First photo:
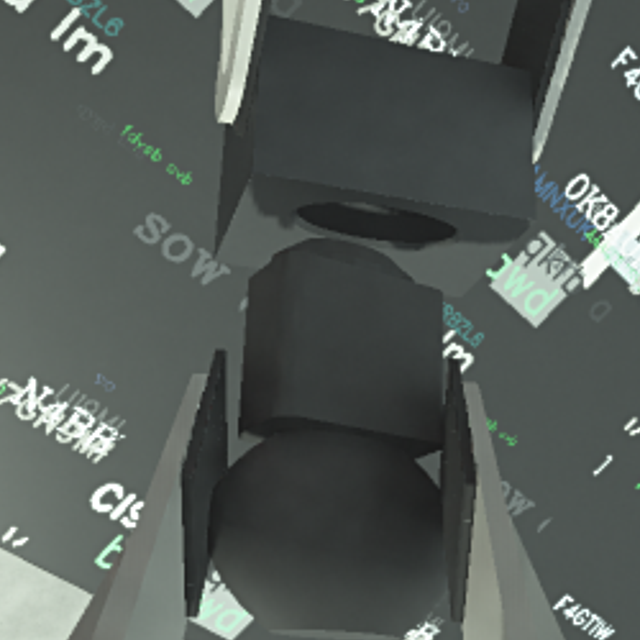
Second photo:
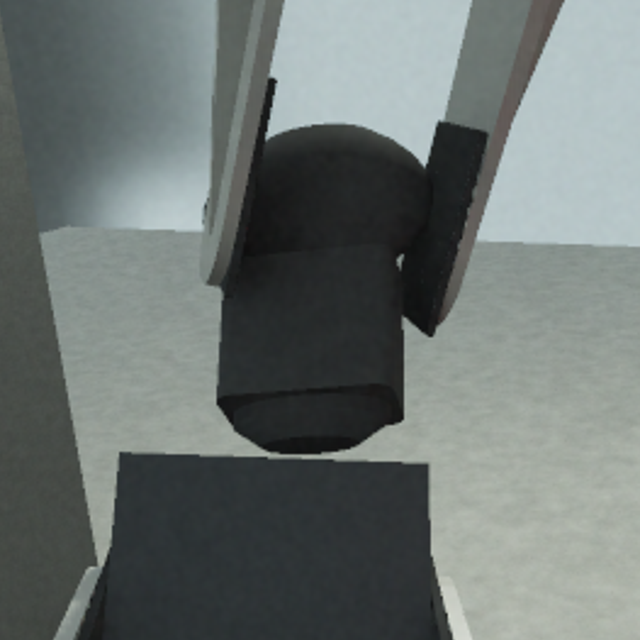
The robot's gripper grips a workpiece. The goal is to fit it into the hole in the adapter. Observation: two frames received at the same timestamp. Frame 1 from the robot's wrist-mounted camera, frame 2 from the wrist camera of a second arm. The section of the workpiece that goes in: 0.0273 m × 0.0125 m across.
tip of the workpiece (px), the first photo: (348, 253)
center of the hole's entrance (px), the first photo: (377, 227)
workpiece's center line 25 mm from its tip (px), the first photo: (344, 396)
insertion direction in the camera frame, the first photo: [0.00, -0.92, 0.39]
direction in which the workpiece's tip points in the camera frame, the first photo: [0.00, -0.92, 0.39]
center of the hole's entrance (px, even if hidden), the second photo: (276, 484)
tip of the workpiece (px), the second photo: (310, 445)
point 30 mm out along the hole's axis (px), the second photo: (282, 325)
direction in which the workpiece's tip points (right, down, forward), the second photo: [-0.02, 0.94, -0.33]
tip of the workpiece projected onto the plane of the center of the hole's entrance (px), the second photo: (309, 481)
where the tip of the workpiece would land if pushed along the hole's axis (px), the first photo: (349, 218)
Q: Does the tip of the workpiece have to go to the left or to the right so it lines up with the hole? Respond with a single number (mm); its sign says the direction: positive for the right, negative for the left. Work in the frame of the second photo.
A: -5
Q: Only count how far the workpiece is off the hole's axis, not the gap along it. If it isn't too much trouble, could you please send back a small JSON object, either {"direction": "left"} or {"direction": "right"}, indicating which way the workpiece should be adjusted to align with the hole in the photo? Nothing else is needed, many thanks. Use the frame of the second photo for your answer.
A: {"direction": "left"}
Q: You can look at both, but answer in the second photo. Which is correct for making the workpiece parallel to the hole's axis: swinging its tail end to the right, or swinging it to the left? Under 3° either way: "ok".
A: ok
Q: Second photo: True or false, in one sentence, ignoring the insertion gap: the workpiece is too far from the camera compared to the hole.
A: False, it is not too far from the camera.
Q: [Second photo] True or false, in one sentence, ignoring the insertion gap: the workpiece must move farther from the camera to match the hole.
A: True, it must move farther from the camera.
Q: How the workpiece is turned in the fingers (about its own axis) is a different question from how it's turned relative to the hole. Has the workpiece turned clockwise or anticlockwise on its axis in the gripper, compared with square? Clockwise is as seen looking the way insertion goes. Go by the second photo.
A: clockwise
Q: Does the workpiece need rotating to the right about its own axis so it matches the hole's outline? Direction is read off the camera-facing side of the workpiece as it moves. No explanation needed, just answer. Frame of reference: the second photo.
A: yes
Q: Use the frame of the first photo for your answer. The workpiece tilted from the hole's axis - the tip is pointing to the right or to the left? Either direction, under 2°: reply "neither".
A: neither
